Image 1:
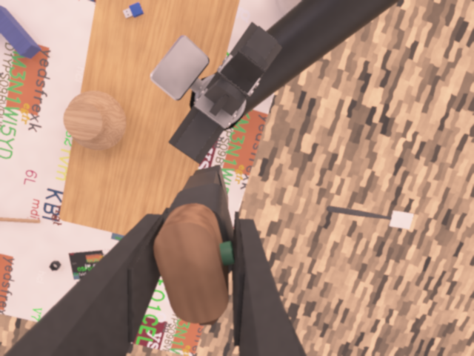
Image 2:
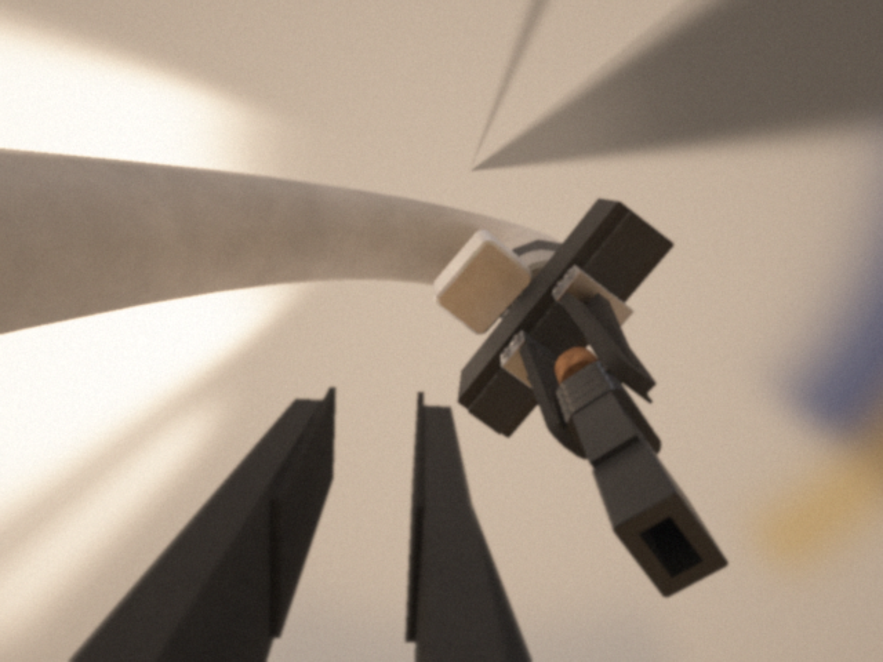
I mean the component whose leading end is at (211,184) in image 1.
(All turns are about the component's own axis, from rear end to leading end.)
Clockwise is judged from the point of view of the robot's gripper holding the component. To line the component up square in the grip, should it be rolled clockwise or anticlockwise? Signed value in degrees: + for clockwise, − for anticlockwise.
17

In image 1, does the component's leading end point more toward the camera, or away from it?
away
